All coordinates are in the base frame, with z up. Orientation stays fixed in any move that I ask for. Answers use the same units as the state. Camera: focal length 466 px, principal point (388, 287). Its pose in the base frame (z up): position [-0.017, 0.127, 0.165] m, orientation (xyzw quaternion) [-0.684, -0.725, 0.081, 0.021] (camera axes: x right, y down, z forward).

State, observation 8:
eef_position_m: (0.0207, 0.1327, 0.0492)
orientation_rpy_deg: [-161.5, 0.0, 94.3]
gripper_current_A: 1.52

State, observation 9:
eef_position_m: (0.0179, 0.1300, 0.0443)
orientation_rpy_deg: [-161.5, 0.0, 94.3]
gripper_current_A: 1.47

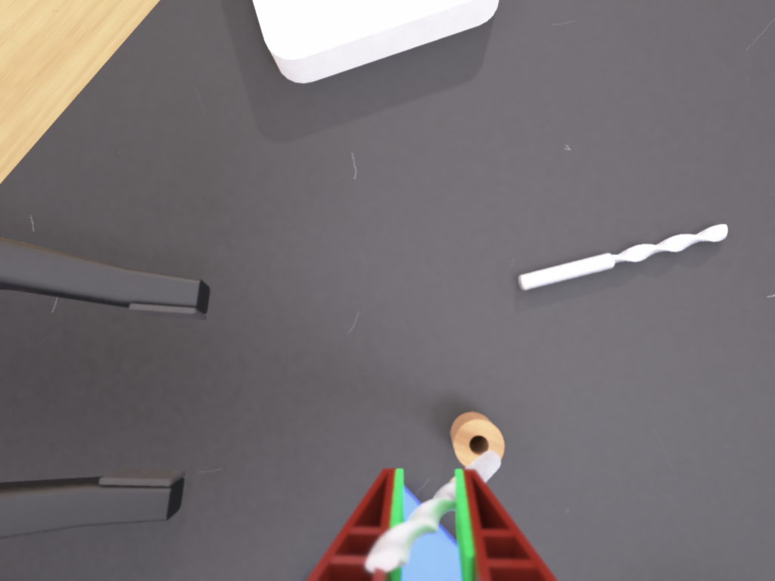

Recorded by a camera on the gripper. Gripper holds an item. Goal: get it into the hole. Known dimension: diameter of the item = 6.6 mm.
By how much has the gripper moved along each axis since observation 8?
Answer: (-0.0028, -0.0027, -0.0049)
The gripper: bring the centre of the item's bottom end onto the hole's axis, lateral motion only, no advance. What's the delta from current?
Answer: (-0.0027, -0.0029, 0.0000)
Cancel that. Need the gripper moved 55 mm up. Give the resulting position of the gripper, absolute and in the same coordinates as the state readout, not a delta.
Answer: (0.0179, 0.1300, 0.0993)
